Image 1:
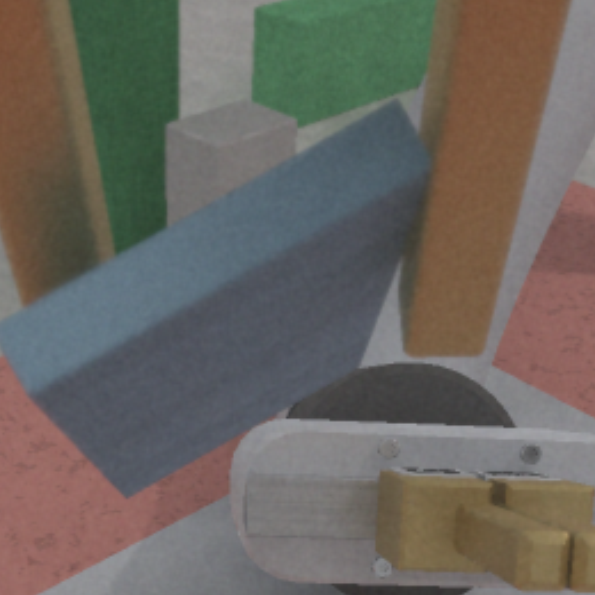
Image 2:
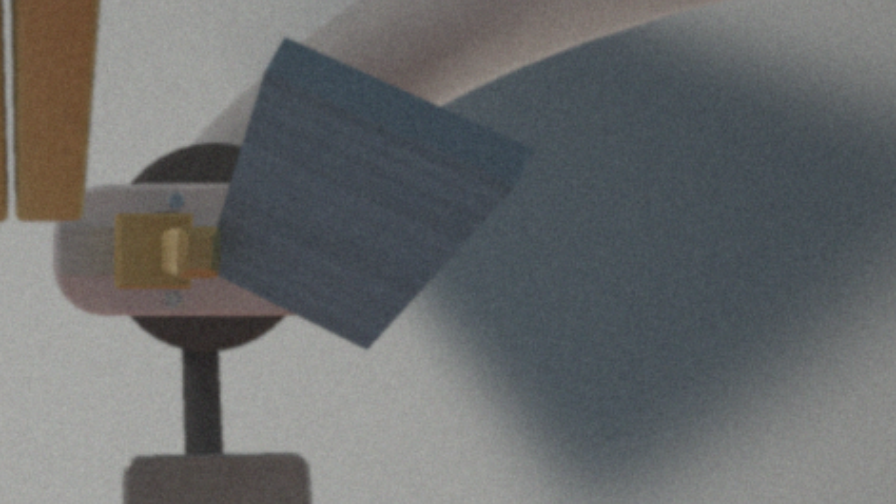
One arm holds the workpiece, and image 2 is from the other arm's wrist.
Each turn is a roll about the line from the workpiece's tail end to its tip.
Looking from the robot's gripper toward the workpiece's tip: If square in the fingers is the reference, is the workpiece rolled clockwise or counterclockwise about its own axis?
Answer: Counterclockwise
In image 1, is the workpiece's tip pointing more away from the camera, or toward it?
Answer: Away
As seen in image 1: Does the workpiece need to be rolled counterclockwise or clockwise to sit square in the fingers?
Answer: Clockwise
